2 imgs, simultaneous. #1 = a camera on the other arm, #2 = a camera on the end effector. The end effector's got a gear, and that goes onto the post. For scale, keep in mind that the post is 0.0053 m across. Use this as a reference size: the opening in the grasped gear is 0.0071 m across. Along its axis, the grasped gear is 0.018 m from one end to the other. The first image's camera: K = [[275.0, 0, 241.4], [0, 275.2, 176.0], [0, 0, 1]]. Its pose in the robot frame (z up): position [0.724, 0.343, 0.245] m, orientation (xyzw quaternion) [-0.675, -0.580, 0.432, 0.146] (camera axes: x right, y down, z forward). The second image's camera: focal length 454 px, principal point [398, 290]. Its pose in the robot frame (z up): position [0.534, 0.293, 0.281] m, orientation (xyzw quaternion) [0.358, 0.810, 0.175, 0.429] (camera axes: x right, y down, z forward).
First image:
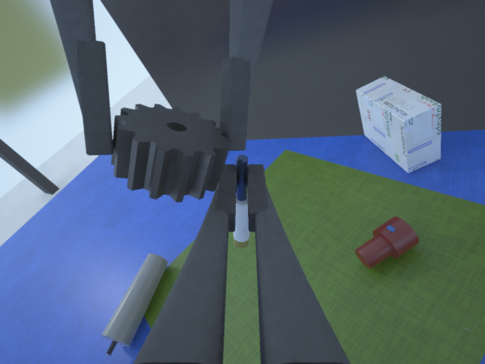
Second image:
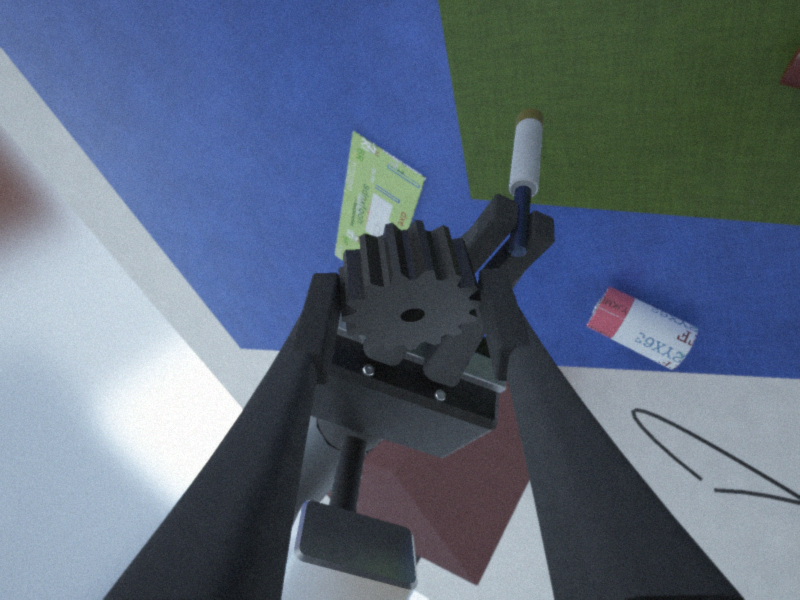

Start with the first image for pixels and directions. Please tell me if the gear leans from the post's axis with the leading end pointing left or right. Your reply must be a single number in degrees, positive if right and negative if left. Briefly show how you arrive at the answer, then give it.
Leading end at [168, 168]
10 mm back along its center line: [173, 145]
If it were straight, that would be at [163, 147]
The difference has a component of 8.9 px right
At about 2.83 px/mm, that's 8.9 / 2.83 = 3.1 mm
Its back end leans asin(3.1 / 10) = 18° that way, so its leading end points left
=> -18

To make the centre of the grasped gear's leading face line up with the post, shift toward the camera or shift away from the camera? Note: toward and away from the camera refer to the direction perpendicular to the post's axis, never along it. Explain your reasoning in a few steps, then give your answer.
The first image: leading end at [168, 168], post at [242, 157]
The second image: leading end at [404, 267], post at [517, 253]
Let g be the gap along the axis, d the offset away from the first image's camera, and s the offset to the right in the first image
s ≈ -30.4 mm
In the first image it looks -4.7 mm out along the axis: 0.8 g + 0.6 d + 0.09 s = -4.7
In the second image it looks 6.6 mm out along the axis: 0.78 g - 0.59 d + 0.22 s = 6.6
Solving: g = 7.2 mm, d = -12.9 mm
=> away

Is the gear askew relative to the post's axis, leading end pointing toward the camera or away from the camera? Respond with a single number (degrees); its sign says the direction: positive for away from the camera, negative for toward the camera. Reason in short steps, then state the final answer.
Leading end at [168, 168]
10 mm back along its center line: [173, 145]
If it were straight, that would be at [163, 147]
The difference has a component of 2.0 px away from the camera
At about 1.59 px/mm, that's 2.0 / 1.59 = 1.3 mm
Its back end leans asin(1.3 / 10) = 7° that way, so its leading end points toward the camera
=> -7

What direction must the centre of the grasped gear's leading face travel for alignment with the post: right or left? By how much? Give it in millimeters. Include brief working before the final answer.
Leading end at [168, 168], post at [242, 157]
Gap along the axis ≈ 7.3 mm
Pushed straight on, it lands at [171, 182]
Its miss has a component of 72.2 px left
Scale that way ≈ 2.38 px/mm
Offset = 72.2 / 2.38 = 30.3 mm
=> 30.3 mm right
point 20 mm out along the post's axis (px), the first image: [242, 117]
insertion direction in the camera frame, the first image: [-0.01, 0.75, 0.66]
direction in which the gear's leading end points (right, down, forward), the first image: [-0.30, 0.82, 0.49]
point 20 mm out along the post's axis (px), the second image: [511, 311]
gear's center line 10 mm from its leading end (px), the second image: [408, 293]
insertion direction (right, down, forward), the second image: [0.21, -0.82, 0.53]
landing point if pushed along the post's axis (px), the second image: [409, 248]

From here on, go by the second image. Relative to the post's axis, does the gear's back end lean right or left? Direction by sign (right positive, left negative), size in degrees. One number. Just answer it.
19

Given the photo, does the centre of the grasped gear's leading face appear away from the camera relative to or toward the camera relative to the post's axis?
away

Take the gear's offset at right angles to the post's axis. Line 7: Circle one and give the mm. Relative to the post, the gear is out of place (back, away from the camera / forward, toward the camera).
Back, away from the camera, 6.4 mm
